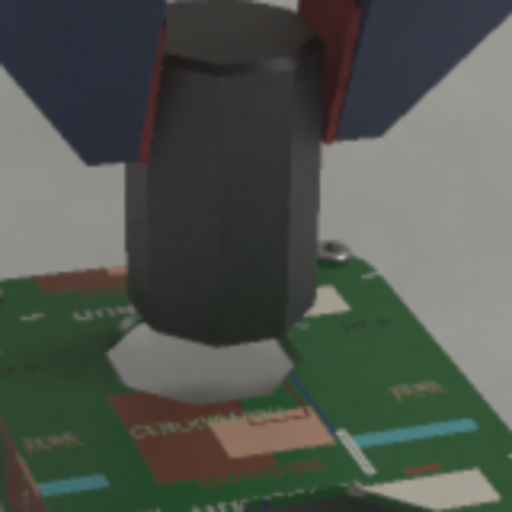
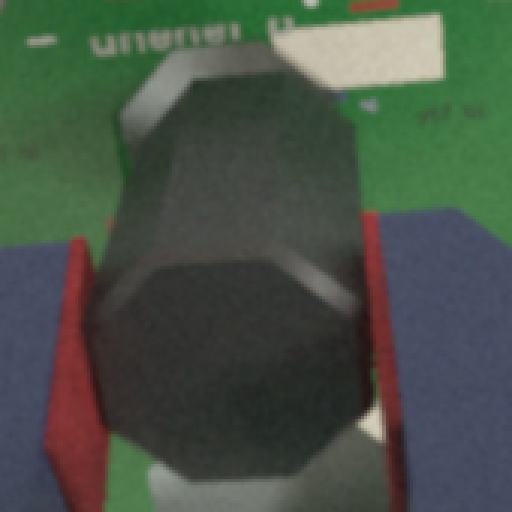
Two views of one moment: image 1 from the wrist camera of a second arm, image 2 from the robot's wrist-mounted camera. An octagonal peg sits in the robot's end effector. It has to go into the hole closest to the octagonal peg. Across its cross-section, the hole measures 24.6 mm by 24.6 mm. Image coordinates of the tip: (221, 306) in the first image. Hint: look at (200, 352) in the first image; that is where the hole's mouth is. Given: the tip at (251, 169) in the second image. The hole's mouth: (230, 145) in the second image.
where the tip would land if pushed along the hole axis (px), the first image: (219, 349)
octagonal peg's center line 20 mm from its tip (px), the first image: (222, 173)
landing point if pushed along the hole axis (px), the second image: (253, 144)
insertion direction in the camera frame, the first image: [-0.10, 0.81, 0.58]
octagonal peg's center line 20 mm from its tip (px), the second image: (242, 257)
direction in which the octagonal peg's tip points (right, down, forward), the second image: [0.06, -0.40, 0.91]
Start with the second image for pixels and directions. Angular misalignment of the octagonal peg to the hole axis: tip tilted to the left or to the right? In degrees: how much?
1.5° right
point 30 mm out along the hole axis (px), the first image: (208, 154)
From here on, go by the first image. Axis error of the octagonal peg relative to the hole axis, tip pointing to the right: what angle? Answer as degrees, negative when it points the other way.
+1.6
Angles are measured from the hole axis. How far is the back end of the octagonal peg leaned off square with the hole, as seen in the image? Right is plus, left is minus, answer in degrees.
-1.6°
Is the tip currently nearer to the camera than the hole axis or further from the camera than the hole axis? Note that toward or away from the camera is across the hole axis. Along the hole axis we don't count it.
further
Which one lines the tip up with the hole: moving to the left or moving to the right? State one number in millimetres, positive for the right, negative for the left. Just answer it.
-2.6
